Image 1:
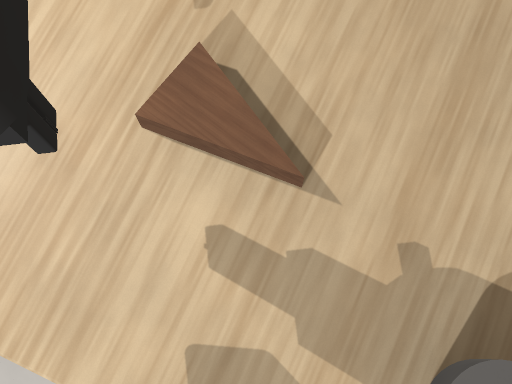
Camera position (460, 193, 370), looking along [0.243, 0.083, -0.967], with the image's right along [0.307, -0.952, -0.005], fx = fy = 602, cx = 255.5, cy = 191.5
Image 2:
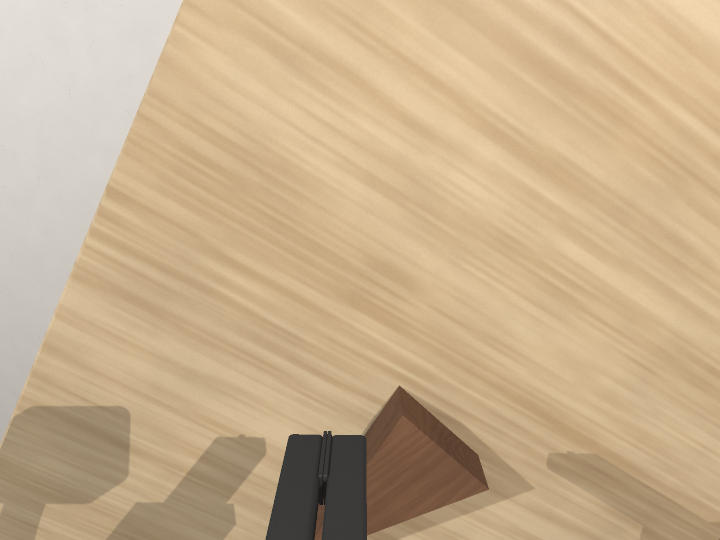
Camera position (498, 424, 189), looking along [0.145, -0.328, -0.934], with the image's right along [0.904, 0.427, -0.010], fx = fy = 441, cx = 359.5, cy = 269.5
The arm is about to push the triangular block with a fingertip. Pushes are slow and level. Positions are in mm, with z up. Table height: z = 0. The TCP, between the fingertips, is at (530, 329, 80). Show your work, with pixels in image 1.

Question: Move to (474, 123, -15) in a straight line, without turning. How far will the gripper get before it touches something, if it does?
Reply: Path of the gripper's tip: (47, 132) to (374, 366)
Height above the table: 80 mm to -15 mm
After 198 mm, a finger hits the table at (322, 334).
Answer: About 198 mm
